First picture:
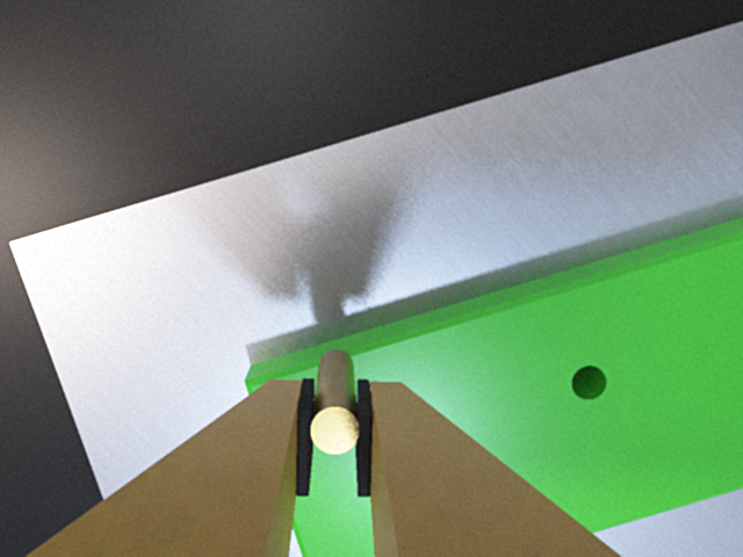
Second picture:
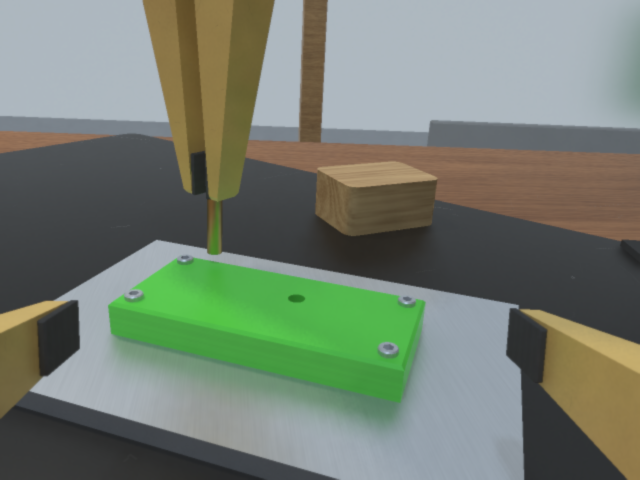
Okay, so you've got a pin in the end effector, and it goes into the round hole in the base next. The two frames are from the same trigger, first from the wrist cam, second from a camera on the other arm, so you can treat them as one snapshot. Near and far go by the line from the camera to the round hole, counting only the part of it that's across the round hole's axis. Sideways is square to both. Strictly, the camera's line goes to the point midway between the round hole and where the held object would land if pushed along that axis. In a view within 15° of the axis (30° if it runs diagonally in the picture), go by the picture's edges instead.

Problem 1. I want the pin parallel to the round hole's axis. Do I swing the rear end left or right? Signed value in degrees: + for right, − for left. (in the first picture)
-1
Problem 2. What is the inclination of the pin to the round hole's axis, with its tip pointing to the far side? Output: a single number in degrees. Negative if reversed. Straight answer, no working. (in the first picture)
+2
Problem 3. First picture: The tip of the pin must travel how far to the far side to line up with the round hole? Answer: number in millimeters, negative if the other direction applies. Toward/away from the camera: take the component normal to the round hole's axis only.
+23
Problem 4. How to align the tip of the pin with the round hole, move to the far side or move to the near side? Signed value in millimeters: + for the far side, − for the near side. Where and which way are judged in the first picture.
+23
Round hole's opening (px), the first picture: (589, 382)
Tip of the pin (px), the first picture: (336, 366)
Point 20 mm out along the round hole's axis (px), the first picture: (631, 422)
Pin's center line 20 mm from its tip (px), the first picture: (335, 399)
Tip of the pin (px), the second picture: (214, 252)
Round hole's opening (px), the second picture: (296, 298)
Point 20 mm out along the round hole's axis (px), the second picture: (298, 240)
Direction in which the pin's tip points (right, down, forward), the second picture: [-0.07, 0.94, 0.34]
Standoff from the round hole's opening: 4 mm
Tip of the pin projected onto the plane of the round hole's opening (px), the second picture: (214, 261)
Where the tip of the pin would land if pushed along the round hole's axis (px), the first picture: (336, 360)
